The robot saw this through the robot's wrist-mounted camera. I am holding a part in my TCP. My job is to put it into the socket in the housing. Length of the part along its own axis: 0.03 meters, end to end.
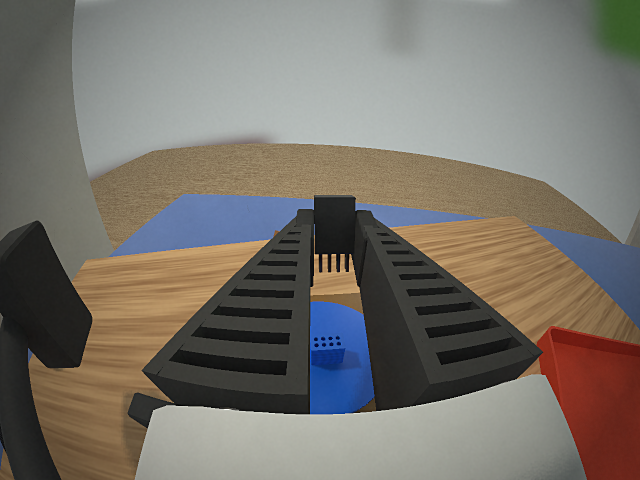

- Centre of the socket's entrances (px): (327,341)
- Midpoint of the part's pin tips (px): (333,270)
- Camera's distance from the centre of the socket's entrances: 12.2 cm
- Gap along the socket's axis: 36.5 mm
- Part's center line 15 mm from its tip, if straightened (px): (335,238)
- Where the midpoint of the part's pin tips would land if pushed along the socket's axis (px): (329,325)
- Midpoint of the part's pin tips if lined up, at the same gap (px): (331,286)

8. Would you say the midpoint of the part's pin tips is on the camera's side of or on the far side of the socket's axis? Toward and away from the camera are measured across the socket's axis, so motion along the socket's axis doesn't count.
Far side

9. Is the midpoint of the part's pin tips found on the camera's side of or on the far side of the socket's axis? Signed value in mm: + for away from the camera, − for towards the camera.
+9.7

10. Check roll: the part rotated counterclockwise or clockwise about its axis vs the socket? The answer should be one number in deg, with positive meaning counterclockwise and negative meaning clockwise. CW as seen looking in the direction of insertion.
-4

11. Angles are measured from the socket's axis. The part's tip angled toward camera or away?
toward

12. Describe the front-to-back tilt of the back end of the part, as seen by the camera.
Leaning away from the camera

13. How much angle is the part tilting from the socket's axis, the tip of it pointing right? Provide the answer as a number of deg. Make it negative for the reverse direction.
+3

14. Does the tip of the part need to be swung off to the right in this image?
No.
